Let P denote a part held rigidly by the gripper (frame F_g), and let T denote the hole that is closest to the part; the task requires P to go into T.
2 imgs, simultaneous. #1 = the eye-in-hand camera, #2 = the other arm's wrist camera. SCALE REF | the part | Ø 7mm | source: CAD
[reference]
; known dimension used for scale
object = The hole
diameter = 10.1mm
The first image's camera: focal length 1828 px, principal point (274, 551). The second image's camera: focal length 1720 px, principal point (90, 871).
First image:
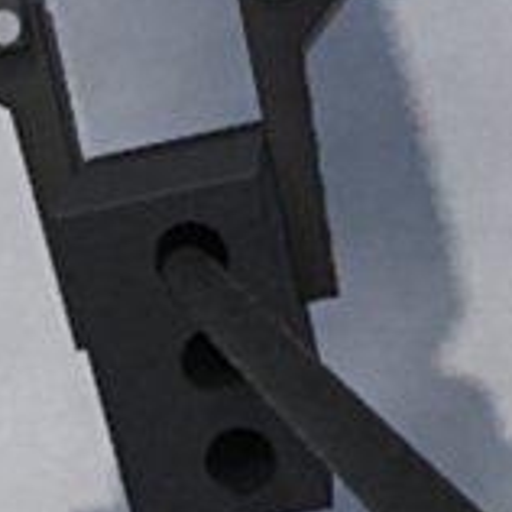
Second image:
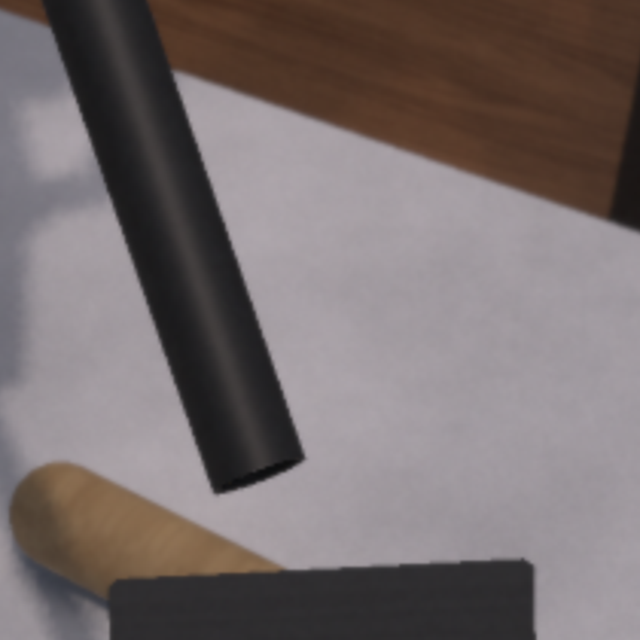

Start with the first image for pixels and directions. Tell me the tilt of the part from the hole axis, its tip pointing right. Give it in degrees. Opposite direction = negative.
-17

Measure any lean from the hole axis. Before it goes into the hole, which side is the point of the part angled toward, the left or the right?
It's angled toward the left.

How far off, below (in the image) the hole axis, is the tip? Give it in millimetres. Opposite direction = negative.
0

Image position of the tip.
(188, 273)

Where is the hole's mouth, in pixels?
(191, 258)

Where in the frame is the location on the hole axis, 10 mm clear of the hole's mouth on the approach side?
(186, 277)

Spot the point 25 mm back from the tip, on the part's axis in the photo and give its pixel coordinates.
(238, 324)

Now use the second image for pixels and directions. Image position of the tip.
(259, 476)

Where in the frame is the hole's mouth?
(262, 576)

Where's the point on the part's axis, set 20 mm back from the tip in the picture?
(165, 205)

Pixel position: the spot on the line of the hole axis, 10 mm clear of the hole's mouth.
(257, 433)

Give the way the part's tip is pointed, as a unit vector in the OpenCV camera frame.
[0.34, 0.94, 0.05]

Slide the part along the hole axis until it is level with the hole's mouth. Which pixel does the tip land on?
(262, 576)

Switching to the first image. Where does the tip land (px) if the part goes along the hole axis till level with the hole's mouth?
(191, 261)

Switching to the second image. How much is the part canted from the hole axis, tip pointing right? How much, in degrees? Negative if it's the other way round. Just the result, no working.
17
